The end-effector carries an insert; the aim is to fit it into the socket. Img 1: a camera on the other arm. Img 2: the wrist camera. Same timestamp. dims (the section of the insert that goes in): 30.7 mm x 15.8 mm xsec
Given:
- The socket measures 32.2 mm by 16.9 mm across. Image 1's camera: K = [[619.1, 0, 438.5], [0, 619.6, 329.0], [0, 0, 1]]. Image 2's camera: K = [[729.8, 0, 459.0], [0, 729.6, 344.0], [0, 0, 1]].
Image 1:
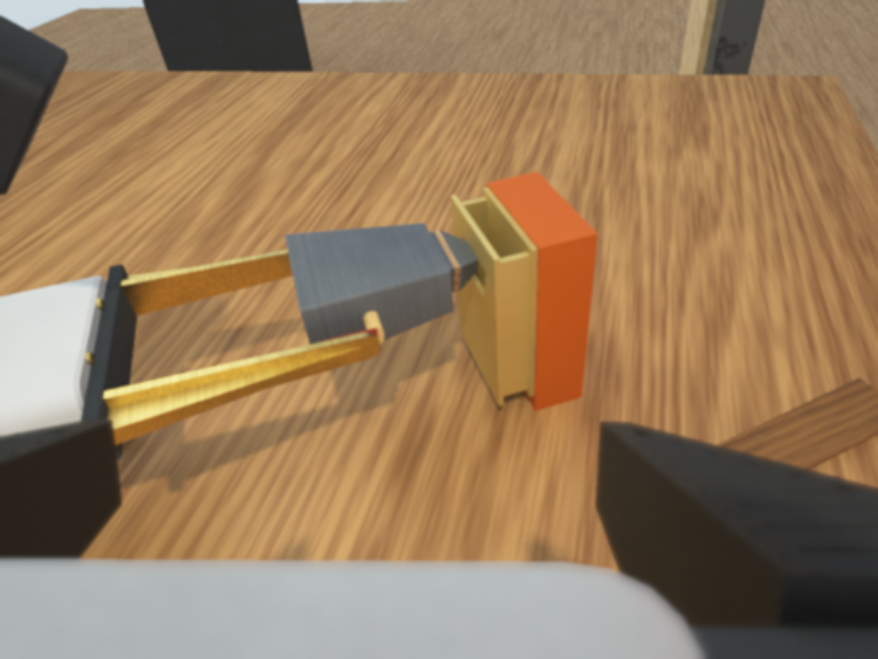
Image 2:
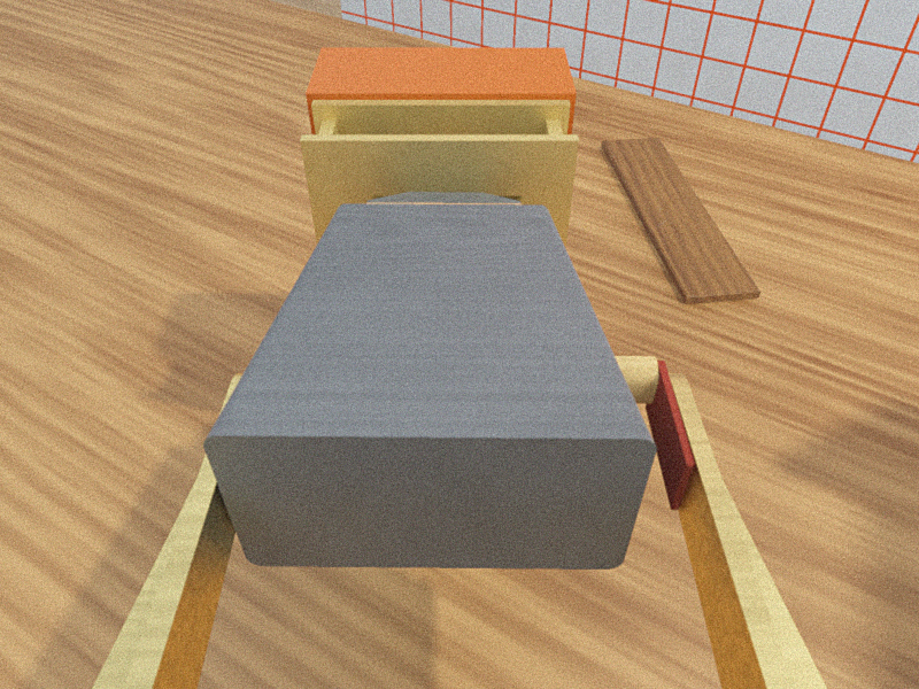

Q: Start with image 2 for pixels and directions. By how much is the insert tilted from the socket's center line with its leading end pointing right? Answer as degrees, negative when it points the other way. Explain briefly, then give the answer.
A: Leading end at (445, 208)
50 mm back along its center line: (438, 373)
If it were straight, that would be at (441, 373)
The difference has a component of 3.1 px left
At about 5.97 px/mm, that's 3.1 / 5.97 = 0.5 mm
Its tail end leans asin(0.5 / 50) = 1° that way, so its leading end points right
So: 1

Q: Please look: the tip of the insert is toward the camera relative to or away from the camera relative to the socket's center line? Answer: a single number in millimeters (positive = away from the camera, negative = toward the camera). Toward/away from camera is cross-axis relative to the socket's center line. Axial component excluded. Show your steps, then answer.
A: Image 2: leading end at (445, 208), socket at (447, 228)
Image 1: leading end at (472, 257), socket at (474, 268)
Let g be the gap along the axis, d the offset away from image 2's camera, and s the offset to the right in image 2
s ≈ -0.5 mm
In image 2 it looks -4.3 mm out along the axis: 0.57 g + 0.82 d = -4.3
In image 1 it looks -0.5 mm out along the axis: 0.97 g + 0.15 d - 0.19 s = -0.5
Solving: g = 0.2 mm, d = -5.4 mm
So: -5.4

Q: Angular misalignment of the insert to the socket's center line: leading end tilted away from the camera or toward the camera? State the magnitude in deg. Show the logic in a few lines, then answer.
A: If it were straight, the insert would be seen about 33° from end-on
It's seen about 33° from end-on
Its tail end leans 33 - 33 = 0°
So: 0°
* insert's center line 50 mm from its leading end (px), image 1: (362, 283)
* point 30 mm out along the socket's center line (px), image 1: (409, 284)
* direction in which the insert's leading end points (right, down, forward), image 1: [0.96, -0.24, 0.16]
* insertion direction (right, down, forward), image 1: [0.95, -0.25, 0.17]
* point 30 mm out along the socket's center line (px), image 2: (445, 317)
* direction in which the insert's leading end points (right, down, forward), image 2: [0.01, -0.69, 0.73]
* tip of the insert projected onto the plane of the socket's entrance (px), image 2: (445, 207)
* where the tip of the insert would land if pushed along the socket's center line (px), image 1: (473, 257)
